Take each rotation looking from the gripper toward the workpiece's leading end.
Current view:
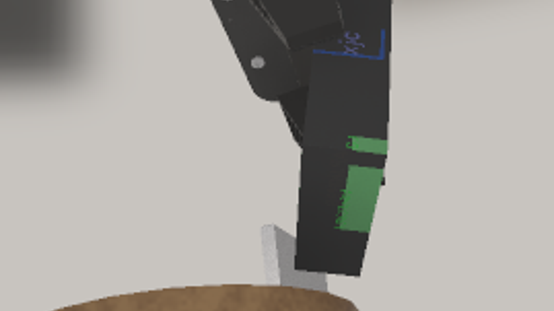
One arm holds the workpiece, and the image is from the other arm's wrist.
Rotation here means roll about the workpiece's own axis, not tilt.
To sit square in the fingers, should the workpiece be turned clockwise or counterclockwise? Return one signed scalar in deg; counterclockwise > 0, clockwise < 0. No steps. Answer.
-17
